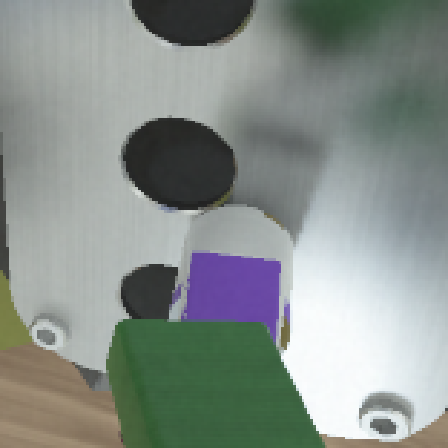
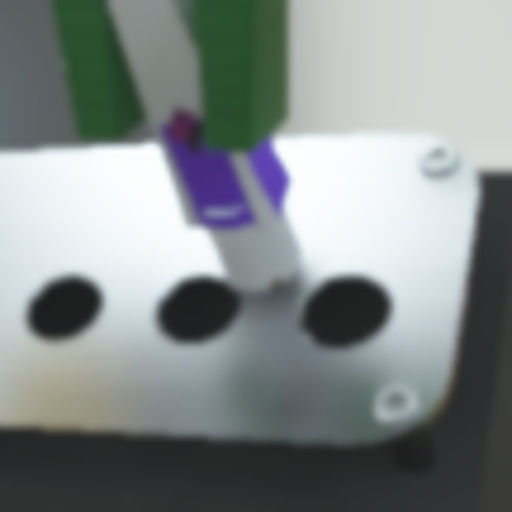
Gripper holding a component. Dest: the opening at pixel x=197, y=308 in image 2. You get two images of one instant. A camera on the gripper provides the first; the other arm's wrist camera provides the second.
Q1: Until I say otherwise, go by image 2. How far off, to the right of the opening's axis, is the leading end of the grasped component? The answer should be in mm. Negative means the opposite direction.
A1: 10.8

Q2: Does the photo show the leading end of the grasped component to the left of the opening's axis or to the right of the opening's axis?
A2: right
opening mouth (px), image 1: [177, 167]

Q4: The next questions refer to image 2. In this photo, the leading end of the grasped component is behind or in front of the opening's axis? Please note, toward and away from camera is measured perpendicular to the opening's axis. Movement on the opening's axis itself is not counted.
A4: behind

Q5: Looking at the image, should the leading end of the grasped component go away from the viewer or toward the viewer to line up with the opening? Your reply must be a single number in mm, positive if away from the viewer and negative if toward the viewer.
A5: -2.0
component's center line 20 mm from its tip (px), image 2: [218, 156]
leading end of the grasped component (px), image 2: [264, 263]

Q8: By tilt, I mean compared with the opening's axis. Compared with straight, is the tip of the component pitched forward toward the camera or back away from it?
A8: The tip is pitched forward toward the camera.
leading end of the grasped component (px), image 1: [237, 245]
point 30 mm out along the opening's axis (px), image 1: [89, 353]
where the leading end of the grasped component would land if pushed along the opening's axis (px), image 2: [266, 267]
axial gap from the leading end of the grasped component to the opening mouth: 0.9 mm
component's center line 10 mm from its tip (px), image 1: [231, 300]
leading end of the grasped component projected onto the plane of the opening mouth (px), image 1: [239, 240]
